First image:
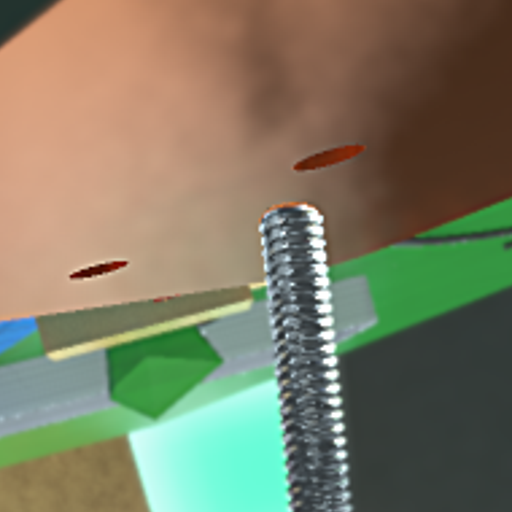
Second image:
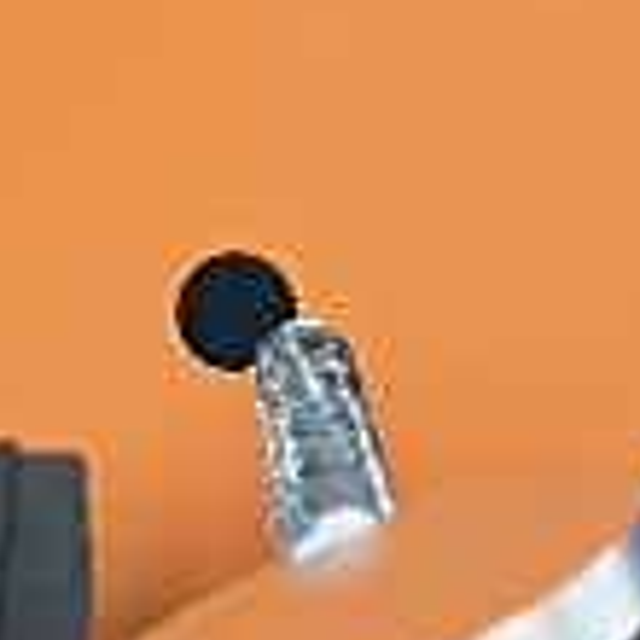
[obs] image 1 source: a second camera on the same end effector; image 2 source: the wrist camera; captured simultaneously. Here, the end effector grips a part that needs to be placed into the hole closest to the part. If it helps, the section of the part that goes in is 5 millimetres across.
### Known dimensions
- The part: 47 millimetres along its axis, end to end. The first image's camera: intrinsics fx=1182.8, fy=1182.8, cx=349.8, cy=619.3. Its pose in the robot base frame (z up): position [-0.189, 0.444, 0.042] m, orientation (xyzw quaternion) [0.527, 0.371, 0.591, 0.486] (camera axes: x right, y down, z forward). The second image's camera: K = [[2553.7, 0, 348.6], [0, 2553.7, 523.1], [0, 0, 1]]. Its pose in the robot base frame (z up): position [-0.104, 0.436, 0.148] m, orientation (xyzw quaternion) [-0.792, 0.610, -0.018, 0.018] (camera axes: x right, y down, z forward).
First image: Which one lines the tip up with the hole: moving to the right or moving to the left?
Right
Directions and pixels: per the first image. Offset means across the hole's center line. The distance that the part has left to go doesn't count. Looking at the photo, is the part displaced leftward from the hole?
Yes
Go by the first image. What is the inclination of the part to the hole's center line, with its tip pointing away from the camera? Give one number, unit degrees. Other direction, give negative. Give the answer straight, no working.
+19
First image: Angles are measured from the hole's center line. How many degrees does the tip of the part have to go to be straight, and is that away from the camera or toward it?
19°, toward the camera
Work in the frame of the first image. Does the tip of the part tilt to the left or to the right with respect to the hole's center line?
Right
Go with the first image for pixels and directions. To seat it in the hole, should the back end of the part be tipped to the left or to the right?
right
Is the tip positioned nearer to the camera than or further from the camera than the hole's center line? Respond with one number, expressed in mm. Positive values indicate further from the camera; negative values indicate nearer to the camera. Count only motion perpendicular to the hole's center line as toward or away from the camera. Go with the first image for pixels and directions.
-2.2
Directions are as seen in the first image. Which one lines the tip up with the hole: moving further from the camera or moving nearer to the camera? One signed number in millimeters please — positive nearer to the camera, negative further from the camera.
-2.2
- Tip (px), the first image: (290, 216)
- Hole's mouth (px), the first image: (329, 158)
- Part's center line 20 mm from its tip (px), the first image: (314, 460)
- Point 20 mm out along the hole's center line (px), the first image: (392, 402)
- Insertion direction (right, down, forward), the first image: [-0.26, -0.95, -0.17]
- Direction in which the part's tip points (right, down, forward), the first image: [-0.10, -0.98, 0.14]
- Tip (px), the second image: (304, 368)
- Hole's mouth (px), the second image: (236, 311)
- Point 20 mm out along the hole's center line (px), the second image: (218, 247)
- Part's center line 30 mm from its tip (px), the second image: (343, 561)
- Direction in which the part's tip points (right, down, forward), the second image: [-0.06, -0.29, 0.95]
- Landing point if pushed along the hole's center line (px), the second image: (304, 377)
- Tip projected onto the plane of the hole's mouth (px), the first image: (277, 166)
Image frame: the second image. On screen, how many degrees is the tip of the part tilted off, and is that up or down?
20°, up
